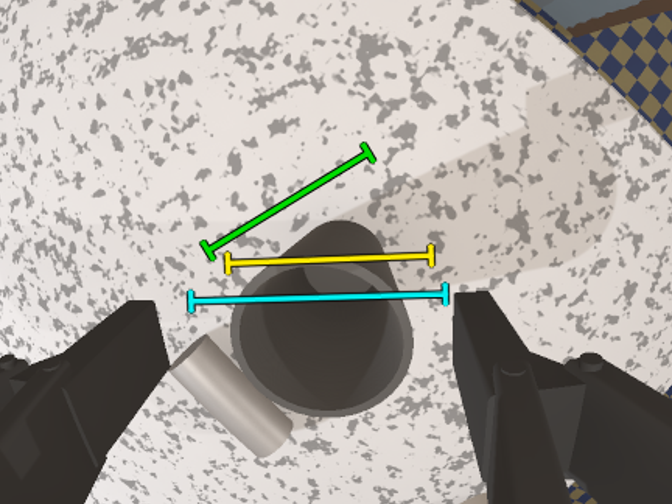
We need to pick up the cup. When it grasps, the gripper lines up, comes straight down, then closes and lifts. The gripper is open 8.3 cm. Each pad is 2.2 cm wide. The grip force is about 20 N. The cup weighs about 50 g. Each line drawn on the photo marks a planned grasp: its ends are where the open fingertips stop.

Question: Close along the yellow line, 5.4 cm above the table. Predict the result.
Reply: It's held firmly, and lifts cleanly.
